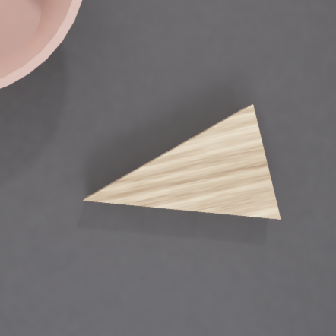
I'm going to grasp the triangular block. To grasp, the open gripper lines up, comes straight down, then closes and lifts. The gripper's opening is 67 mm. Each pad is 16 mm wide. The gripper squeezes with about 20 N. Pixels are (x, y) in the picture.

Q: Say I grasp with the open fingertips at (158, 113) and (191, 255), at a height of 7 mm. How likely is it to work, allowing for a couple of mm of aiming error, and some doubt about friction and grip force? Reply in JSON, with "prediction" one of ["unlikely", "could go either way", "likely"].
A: {"prediction": "likely"}
